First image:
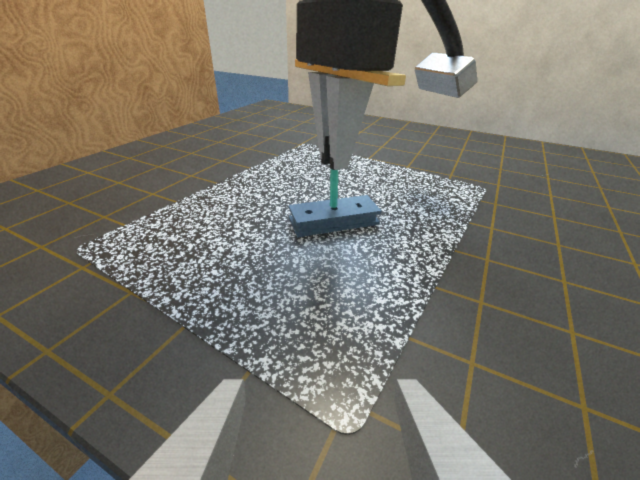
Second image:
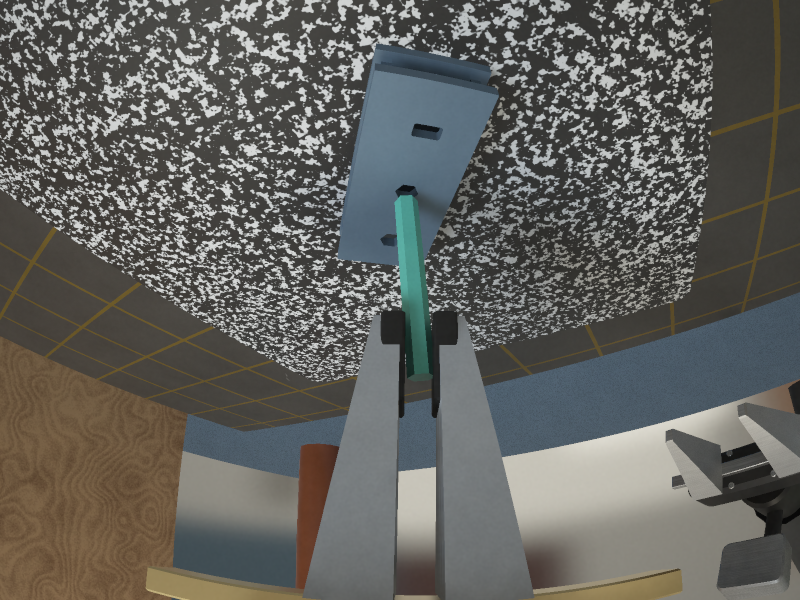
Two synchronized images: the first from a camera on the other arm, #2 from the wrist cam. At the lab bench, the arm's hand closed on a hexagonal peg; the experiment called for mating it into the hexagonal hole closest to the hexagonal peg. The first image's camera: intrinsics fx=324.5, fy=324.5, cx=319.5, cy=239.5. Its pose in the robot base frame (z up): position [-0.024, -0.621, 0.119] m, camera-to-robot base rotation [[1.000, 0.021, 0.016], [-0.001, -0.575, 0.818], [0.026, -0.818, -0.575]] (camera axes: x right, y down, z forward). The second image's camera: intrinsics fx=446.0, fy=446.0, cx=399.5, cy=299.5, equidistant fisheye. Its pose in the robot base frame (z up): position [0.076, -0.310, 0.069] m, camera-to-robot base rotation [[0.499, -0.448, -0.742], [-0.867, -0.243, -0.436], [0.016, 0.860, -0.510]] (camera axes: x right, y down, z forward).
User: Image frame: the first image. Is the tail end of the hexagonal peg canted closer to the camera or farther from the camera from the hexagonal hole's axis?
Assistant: closer

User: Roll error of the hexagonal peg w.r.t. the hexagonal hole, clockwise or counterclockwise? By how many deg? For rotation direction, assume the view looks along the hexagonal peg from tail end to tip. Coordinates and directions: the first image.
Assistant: 13° counterclockwise

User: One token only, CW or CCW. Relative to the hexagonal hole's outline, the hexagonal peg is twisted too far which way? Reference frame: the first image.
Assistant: CCW

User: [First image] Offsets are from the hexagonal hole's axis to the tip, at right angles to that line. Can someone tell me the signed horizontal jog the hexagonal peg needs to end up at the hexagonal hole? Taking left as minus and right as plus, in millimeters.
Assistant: +1 mm

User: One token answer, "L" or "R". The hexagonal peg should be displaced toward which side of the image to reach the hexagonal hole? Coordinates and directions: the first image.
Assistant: R

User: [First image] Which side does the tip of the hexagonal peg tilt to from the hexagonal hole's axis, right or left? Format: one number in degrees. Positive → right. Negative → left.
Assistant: 1

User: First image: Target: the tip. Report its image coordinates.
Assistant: x=333, y=205

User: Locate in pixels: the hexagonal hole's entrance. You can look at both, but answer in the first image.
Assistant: x=334, y=208

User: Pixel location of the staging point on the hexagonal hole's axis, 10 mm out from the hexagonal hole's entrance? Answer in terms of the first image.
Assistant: x=334, y=198

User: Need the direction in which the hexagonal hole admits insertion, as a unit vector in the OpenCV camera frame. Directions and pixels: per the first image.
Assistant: [-0.03, 0.82, 0.57]

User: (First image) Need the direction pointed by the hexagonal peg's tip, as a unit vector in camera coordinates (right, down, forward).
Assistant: [0.00, 0.78, 0.63]

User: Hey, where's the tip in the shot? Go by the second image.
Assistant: x=406, y=201

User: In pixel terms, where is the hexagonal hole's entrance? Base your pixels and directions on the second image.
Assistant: x=406, y=192

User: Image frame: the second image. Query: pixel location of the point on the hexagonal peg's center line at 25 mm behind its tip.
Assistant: x=412, y=272

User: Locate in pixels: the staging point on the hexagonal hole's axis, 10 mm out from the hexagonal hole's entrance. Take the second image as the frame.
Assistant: x=407, y=216

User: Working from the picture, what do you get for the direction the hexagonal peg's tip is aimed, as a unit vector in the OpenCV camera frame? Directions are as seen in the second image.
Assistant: [-0.06, -0.89, 0.45]

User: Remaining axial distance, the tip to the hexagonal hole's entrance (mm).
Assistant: 3 mm

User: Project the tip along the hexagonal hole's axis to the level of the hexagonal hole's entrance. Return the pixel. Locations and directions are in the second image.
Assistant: x=405, y=194

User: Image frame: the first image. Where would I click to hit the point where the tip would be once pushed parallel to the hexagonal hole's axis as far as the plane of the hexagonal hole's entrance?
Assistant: x=333, y=208
